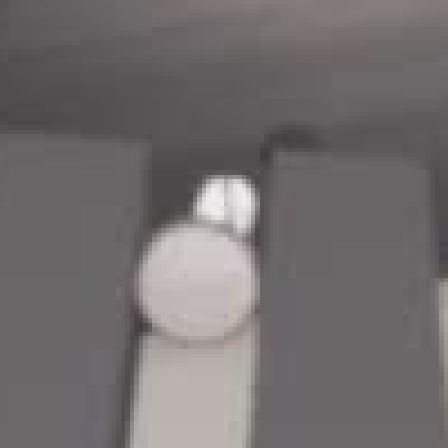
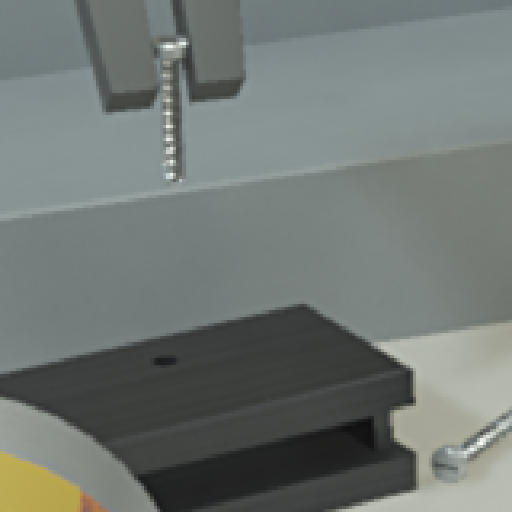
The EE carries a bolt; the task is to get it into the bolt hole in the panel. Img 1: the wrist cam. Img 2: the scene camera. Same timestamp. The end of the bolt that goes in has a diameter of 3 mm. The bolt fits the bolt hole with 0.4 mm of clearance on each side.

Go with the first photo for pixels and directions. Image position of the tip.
(227, 205)

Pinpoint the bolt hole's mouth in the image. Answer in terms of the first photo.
(292, 155)

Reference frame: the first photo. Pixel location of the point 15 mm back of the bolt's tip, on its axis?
(207, 258)

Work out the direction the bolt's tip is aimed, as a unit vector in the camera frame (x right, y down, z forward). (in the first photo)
[-0.01, -0.21, 0.98]

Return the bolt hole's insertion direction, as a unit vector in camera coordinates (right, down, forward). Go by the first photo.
[-0.02, -0.22, 0.97]

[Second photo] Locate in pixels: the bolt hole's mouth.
(165, 361)

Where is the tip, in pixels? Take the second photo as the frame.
(175, 181)

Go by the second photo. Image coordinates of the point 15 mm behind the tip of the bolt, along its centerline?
(171, 83)

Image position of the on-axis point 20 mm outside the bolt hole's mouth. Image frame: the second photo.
(157, 236)

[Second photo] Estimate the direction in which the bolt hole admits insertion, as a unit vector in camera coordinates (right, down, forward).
[0.07, 0.94, 0.34]

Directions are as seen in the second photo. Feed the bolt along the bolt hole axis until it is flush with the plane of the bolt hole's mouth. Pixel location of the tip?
(186, 362)

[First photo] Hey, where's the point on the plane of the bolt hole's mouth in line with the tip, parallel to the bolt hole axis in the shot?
(248, 124)

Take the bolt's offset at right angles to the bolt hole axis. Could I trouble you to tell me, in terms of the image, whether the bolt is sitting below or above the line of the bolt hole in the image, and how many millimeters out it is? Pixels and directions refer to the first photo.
Above, 2.0 mm

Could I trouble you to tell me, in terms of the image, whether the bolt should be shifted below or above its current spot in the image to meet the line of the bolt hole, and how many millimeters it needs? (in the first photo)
Below, 2.0 mm

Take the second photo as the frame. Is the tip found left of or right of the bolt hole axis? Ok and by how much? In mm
right, 3.2 mm

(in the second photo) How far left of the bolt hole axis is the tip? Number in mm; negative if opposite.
-3.2

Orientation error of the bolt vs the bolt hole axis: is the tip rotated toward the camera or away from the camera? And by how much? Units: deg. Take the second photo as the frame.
away, 0.6°
